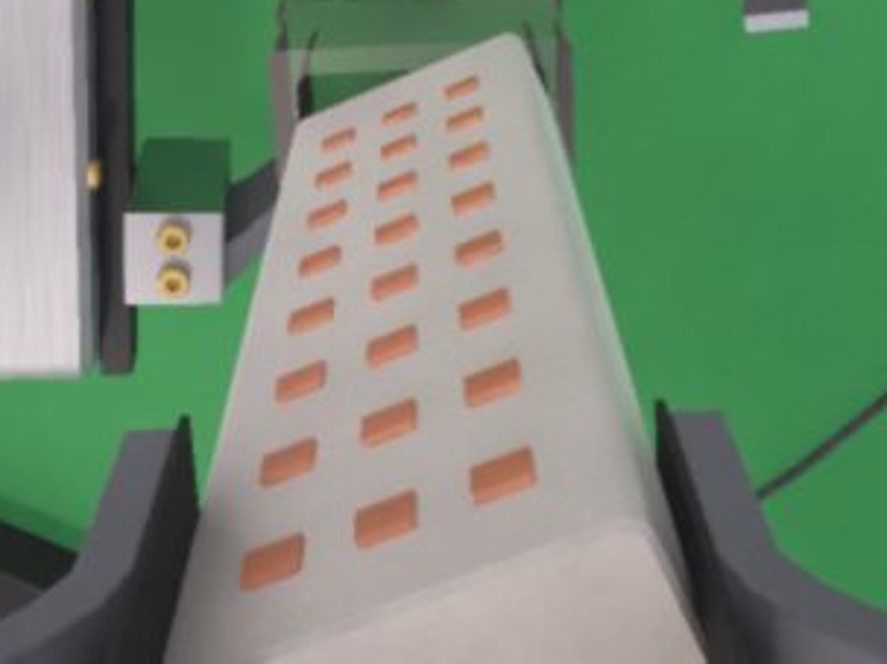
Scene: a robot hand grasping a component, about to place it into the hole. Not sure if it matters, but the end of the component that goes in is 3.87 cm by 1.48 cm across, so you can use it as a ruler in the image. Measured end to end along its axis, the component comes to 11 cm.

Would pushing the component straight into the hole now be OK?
Not yet. Twist the component 22° clockwise, as seen from its back end. Then slide it straight in.

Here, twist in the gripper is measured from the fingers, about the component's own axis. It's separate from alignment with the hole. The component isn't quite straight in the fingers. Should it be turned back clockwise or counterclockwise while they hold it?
It should be turned back clockwise, 22 degrees.

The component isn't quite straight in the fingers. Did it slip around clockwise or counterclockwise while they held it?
It slipped around counterclockwise, 22 degrees.
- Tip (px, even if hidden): (421, 116)
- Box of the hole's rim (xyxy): [295, 63, 548, 166]
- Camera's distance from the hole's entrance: 19.4 cm
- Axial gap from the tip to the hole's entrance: 0 mm
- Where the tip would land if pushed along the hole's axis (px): (421, 115)
